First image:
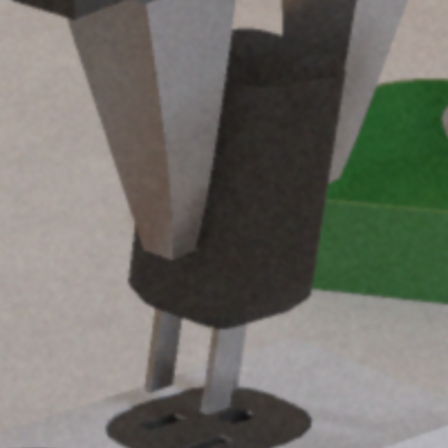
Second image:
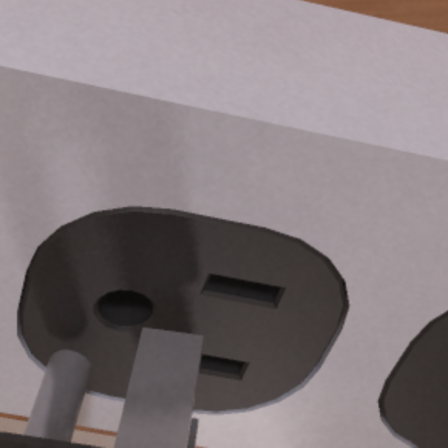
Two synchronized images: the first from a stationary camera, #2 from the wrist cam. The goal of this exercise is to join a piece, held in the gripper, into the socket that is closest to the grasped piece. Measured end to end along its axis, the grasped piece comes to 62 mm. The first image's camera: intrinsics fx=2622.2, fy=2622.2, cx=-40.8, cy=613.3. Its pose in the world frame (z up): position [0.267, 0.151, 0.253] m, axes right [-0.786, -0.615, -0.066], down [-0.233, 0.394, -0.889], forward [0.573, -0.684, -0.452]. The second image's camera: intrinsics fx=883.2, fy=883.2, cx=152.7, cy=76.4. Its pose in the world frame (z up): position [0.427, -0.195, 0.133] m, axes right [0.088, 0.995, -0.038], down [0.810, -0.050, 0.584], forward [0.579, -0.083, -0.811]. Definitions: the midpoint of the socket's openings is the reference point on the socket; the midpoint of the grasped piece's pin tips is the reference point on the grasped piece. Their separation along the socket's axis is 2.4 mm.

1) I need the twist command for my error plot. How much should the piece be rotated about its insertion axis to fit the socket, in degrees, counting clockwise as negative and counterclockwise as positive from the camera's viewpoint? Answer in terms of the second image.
-13°

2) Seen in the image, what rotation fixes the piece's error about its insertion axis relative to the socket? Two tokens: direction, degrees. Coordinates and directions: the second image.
clockwise 13

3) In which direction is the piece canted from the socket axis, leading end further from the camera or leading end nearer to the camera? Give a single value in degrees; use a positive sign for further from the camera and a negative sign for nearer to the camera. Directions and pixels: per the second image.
5

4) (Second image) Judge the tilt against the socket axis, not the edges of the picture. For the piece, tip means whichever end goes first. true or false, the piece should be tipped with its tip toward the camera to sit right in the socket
true

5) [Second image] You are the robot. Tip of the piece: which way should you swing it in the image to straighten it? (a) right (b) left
b

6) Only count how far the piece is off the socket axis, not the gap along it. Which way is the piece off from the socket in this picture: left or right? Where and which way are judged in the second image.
left

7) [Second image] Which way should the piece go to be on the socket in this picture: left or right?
right

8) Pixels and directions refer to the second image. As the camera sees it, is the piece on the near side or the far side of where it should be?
the far side

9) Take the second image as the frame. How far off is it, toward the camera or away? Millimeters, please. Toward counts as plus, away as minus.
-5.5 mm

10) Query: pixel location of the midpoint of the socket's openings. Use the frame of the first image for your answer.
[208, 424]

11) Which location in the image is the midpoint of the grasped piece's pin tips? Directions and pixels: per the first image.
[204, 394]

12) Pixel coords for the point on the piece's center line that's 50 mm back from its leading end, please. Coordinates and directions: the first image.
[244, 117]

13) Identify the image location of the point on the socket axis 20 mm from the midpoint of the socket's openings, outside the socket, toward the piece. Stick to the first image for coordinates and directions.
[205, 316]

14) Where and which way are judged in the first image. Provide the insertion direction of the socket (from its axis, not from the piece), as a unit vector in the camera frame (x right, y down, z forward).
[0.07, 0.89, 0.45]

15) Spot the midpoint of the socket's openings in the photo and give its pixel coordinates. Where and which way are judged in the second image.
[179, 321]

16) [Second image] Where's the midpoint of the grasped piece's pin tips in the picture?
[124, 369]

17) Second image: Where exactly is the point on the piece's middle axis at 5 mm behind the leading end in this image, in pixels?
[115, 407]

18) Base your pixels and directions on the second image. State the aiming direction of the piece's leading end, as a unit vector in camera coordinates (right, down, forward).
[0.17, -0.49, 0.85]

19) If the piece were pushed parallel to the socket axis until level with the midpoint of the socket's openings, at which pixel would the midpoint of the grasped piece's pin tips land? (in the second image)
[126, 351]

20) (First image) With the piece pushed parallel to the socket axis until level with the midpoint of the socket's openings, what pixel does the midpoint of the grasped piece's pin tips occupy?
[204, 407]

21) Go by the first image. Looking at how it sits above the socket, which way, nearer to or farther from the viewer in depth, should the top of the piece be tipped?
Toward the viewer
